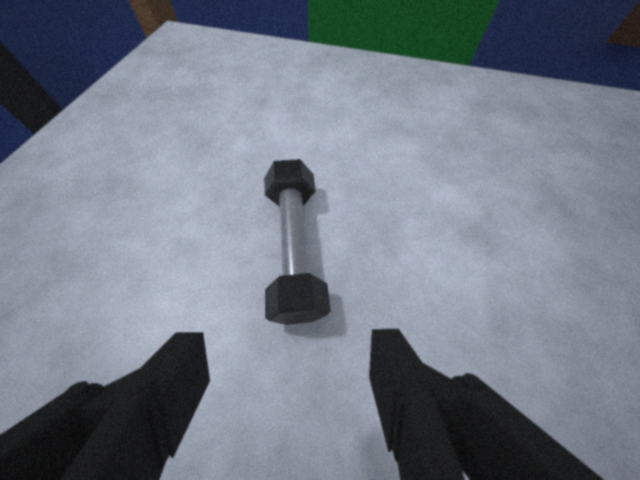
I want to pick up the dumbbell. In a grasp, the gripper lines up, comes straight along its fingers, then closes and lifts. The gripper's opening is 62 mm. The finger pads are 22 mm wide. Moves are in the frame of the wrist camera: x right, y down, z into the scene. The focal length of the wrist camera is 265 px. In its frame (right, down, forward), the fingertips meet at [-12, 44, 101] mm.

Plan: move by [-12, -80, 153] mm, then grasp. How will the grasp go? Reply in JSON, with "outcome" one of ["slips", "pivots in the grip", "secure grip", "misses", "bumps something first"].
{"outcome": "misses"}

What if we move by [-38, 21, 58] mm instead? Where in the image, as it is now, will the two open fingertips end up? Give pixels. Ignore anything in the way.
[184, 349] and [288, 347]

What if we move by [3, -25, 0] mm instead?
[216, 291] and [378, 288]

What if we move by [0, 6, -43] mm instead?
[122, 473] and [406, 465]

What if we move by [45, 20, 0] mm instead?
[325, 409] and [487, 405]

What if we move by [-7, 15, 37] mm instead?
[224, 353] and [343, 351]

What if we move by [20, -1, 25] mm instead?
[271, 331] and [401, 329]

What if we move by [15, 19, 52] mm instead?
[271, 350] and [378, 348]
